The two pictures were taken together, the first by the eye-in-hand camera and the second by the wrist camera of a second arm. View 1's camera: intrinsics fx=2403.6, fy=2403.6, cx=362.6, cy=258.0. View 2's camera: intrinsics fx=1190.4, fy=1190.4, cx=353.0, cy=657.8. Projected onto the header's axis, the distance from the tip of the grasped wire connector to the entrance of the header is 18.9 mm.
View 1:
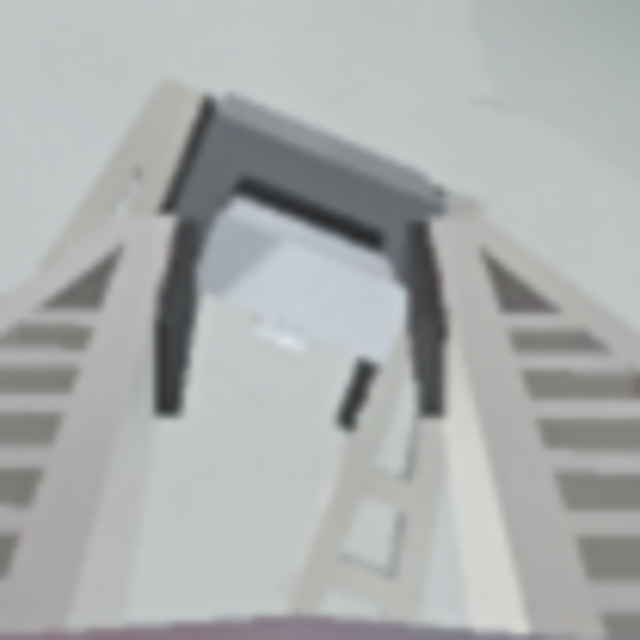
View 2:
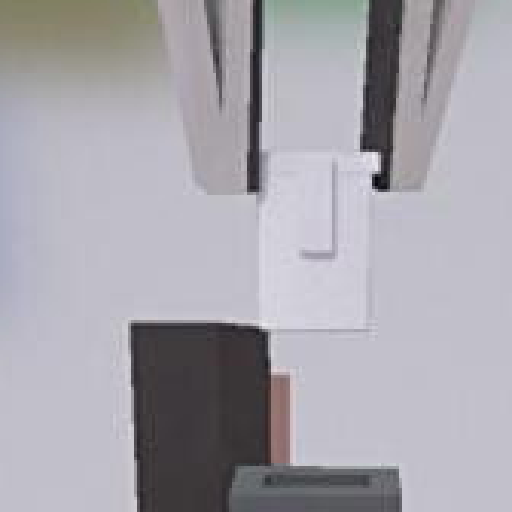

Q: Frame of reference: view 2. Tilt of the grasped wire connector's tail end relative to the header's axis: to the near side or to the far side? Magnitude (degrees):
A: 0 deg
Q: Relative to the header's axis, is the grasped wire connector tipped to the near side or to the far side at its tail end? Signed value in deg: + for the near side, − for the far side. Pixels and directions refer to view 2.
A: 0
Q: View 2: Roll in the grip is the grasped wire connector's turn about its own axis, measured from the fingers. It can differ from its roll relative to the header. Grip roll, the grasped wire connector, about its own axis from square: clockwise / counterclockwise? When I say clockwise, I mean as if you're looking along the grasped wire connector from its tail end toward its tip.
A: Clockwise
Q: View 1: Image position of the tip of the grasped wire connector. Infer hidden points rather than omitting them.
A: (300,257)
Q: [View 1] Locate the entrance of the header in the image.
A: (302,232)
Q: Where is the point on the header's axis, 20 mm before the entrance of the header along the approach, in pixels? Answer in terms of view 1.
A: (302,259)
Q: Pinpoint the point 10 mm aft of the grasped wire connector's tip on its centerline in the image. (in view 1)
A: (301,273)
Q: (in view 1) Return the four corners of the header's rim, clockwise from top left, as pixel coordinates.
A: (240,171), (388,232), (363,292), (215,231)
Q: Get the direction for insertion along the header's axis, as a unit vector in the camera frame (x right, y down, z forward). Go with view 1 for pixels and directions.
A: [-0.03, -0.12, 0.99]
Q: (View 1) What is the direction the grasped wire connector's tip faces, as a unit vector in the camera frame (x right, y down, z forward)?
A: [-0.03, -0.11, 0.99]
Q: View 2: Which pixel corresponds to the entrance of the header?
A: (316,480)
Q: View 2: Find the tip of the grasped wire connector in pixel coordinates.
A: (315,328)
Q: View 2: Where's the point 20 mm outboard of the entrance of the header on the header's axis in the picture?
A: (316,318)
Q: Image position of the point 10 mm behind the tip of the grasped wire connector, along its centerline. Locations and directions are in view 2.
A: (315,241)
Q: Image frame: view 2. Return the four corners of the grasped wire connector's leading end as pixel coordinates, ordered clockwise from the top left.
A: (262,324), (368,326), (369,332), (260,330)
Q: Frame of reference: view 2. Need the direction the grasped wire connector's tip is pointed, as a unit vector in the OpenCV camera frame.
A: [-0.01, 0.92, 0.40]
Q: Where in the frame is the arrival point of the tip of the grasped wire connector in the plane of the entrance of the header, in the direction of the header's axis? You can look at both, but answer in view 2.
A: (315,480)
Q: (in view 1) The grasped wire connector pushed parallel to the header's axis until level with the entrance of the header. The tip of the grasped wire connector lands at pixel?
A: (299,232)
